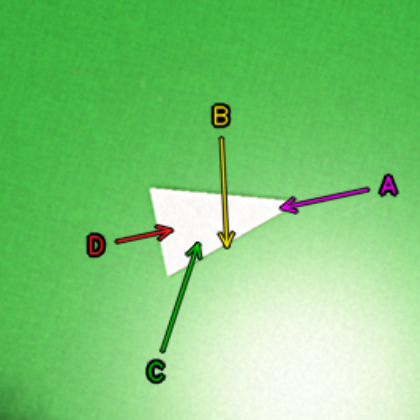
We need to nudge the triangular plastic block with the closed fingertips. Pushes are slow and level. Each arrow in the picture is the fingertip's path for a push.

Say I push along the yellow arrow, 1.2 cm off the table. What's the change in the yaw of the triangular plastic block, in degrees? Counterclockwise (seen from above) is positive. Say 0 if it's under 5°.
-46
